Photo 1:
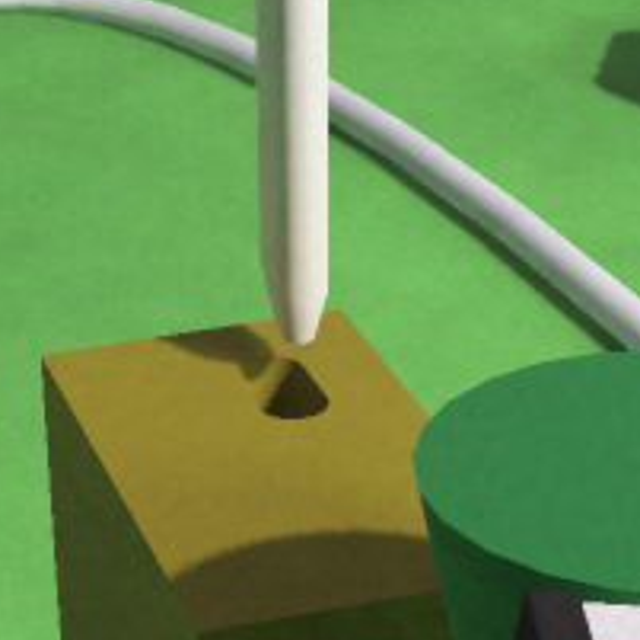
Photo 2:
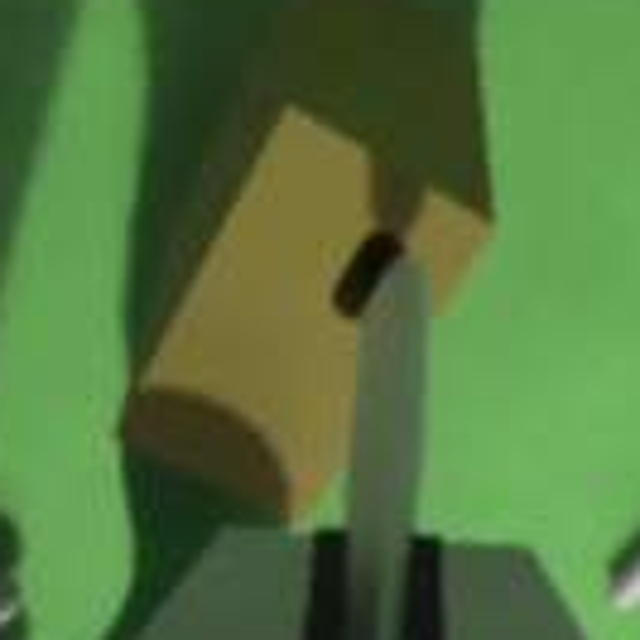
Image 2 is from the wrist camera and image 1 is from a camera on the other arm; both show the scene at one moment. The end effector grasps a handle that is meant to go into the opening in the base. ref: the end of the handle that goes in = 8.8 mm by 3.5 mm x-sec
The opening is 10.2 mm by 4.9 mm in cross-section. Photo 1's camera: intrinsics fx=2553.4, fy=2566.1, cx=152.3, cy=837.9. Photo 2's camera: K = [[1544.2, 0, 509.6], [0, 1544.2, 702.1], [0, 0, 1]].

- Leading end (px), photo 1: (293, 327)
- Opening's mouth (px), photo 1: (281, 387)
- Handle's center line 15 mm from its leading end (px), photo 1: (292, 117)
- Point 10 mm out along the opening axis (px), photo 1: (279, 249)
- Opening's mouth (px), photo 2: (369, 276)
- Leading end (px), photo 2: (397, 277)
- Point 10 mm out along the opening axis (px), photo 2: (366, 322)
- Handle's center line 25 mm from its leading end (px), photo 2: (388, 410)
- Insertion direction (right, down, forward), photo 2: [-0.05, -0.65, 0.76]
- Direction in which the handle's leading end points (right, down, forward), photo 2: [-0.02, -0.66, 0.75]
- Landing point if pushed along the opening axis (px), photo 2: (397, 263)
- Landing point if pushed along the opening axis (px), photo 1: (294, 367)

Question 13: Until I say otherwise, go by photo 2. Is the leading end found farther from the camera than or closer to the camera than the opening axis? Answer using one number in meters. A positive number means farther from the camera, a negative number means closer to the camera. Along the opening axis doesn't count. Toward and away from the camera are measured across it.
-0.0016

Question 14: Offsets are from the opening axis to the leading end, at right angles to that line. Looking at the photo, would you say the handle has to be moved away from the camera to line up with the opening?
Yes

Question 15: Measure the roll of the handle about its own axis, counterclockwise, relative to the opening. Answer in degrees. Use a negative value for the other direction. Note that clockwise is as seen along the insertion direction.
-5

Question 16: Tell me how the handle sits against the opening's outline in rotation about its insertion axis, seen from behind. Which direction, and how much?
Clockwise, 5 degrees

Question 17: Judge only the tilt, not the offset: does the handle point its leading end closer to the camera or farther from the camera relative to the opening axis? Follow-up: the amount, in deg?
1° closer

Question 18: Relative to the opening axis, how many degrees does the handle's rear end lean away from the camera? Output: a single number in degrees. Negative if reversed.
1

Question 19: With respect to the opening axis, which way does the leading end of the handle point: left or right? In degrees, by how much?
1° right

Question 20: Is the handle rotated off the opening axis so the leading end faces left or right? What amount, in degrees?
1° right

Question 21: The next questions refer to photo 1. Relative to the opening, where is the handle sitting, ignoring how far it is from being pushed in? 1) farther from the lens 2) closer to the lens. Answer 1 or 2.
1

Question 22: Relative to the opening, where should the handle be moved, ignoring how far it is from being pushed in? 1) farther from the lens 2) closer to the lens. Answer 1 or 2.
2
